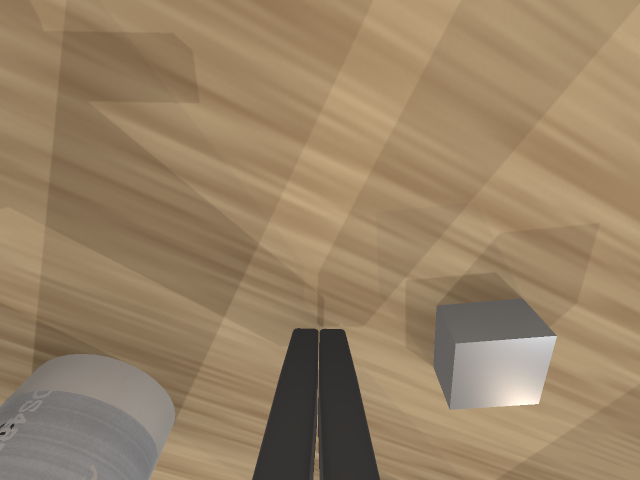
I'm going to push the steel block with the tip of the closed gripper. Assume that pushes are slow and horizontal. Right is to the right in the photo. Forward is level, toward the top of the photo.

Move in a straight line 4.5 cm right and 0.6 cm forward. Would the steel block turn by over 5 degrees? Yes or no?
Yes

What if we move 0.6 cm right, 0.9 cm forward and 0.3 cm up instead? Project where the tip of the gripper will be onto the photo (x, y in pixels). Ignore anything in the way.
[338, 339]

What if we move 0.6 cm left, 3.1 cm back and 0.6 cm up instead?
[299, 438]
